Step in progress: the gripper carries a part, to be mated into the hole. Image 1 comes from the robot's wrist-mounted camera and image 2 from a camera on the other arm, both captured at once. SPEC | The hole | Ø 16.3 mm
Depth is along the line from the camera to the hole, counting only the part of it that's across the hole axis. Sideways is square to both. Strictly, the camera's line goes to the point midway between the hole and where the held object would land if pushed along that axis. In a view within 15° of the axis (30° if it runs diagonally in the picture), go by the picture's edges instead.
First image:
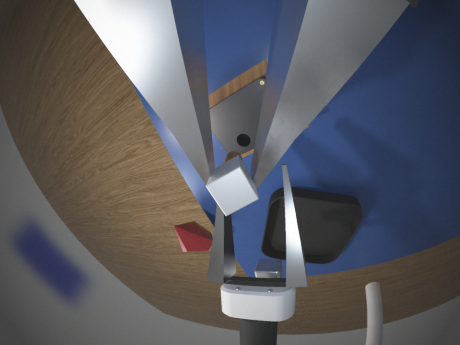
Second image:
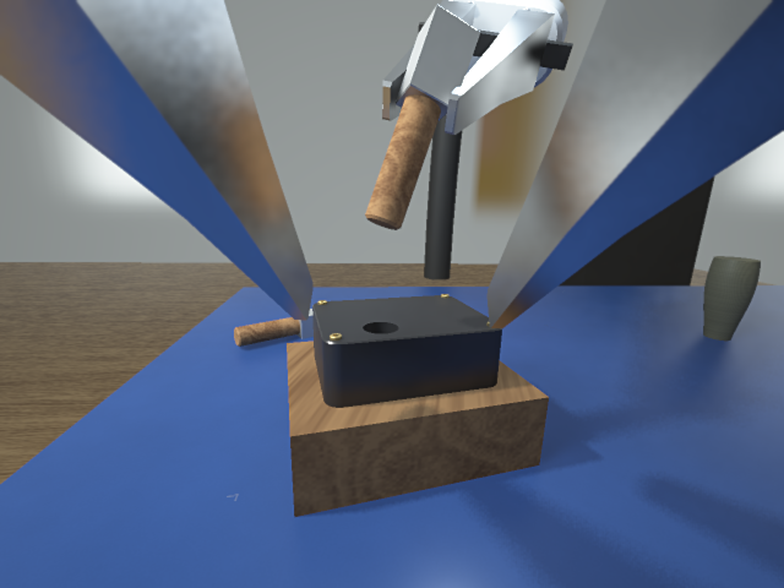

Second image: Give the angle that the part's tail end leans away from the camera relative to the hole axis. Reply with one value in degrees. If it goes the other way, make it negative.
13

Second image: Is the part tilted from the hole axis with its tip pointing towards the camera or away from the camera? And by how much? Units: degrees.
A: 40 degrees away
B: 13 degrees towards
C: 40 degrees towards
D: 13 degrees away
B

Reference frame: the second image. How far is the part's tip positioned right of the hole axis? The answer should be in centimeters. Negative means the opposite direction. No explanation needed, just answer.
0.00

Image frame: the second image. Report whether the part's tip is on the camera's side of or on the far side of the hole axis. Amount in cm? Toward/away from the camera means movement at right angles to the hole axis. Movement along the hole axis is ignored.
0.01 cm to the far side
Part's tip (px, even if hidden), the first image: [233, 159]
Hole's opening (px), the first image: [243, 140]
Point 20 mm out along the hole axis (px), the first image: [239, 147]
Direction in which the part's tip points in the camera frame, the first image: [0.02, -0.26, 0.96]
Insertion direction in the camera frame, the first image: [0.26, -0.53, 0.81]
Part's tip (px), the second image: [382, 224]
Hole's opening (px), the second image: [380, 327]
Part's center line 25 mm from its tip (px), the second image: [401, 167]
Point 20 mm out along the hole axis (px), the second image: [381, 284]
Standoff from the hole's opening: 4.61 cm
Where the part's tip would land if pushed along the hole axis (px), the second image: [380, 327]
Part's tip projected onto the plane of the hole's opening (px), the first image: [243, 140]
